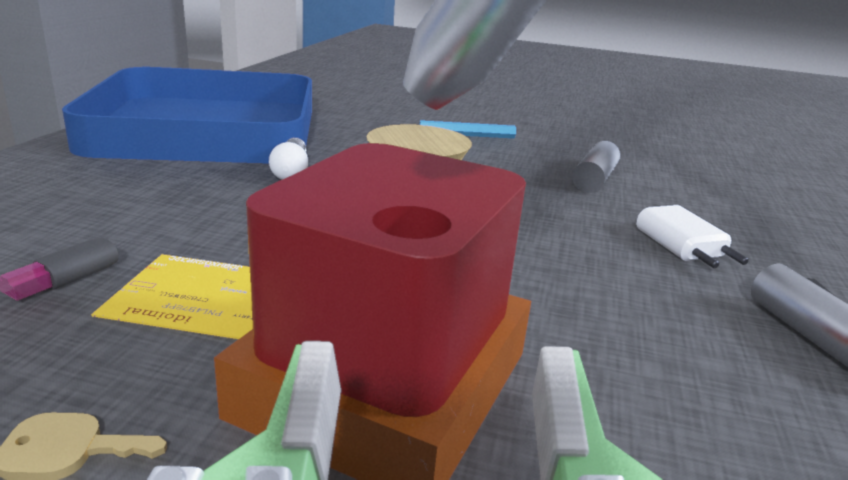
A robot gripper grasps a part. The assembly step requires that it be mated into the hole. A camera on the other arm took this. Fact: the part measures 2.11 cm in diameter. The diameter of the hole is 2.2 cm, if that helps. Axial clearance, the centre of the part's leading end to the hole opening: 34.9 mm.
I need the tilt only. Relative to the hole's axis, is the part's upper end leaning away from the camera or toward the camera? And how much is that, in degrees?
Toward, 1 degree
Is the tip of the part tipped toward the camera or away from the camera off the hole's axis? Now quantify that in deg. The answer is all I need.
Away, 1 degree
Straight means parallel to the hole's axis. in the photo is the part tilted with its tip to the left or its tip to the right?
left
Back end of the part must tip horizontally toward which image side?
Left
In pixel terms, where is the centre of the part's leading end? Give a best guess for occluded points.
[420, 95]
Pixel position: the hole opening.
[411, 221]
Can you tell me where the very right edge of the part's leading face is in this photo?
[438, 108]
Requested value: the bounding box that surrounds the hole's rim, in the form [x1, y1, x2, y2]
[372, 205, 451, 238]
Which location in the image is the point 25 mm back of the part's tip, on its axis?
[482, 11]
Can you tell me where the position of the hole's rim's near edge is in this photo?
[410, 238]
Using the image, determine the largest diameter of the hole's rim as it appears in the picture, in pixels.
79 px
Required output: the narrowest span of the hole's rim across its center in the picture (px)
33 px
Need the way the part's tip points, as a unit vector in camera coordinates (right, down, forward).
[-0.58, 0.72, 0.38]
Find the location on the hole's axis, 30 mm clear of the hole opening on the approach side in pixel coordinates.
[419, 115]
